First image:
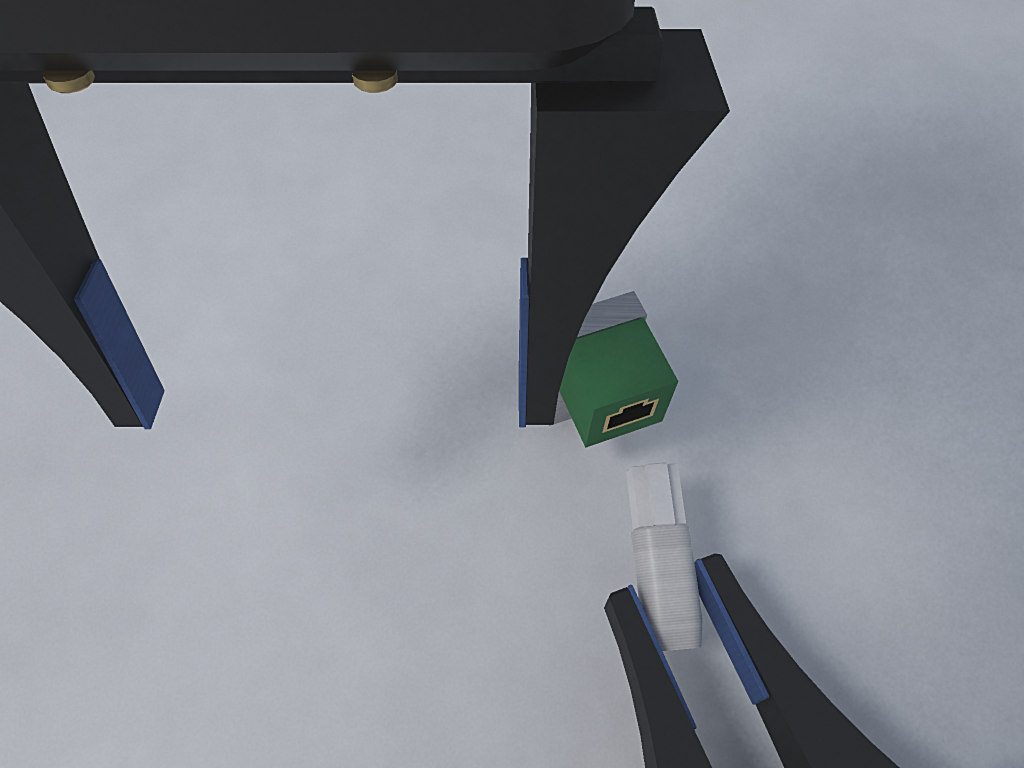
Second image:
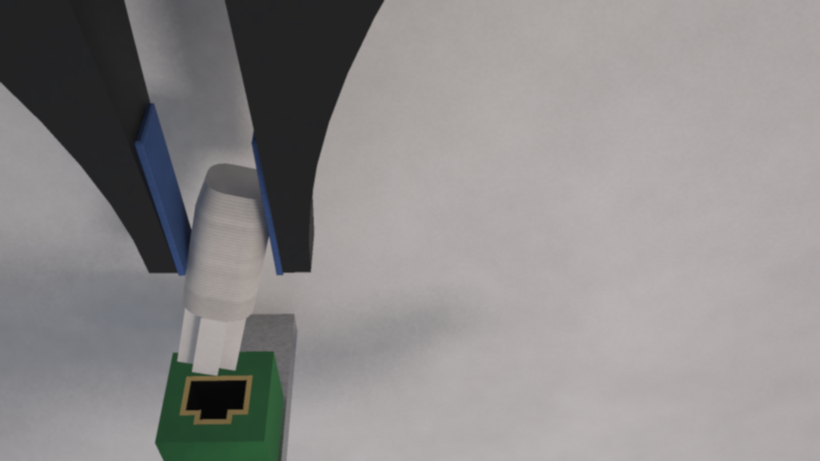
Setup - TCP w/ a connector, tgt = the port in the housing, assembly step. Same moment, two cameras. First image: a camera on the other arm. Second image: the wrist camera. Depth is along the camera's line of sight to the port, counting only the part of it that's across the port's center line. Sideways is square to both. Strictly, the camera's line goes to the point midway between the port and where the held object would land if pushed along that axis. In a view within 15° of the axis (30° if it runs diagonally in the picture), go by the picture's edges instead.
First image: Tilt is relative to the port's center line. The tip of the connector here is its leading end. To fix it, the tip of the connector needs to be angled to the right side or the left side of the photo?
It needs to be angled to the left side.
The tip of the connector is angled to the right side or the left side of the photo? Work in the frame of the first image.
It is angled to the right side.
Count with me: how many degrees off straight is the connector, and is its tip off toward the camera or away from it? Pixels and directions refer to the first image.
8 degrees, toward the camera.
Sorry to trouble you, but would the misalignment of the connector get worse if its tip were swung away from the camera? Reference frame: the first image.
No
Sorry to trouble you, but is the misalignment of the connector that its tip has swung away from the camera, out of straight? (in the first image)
No
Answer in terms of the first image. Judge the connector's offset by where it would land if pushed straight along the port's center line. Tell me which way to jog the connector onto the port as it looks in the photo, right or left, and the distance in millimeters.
Right, 1 millimeter
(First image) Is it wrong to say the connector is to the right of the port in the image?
Yes
